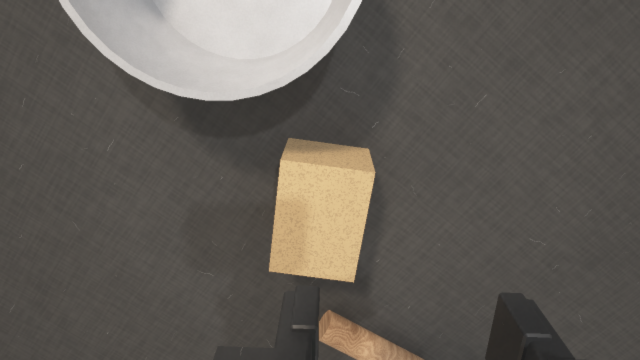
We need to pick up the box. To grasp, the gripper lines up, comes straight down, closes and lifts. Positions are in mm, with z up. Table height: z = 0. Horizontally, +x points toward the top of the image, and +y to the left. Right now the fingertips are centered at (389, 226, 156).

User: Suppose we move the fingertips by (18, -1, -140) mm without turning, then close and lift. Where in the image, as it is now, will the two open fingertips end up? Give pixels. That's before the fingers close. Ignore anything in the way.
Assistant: (328, 122) and (407, 124)

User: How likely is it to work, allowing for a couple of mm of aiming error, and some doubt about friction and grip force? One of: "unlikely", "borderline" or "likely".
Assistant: unlikely
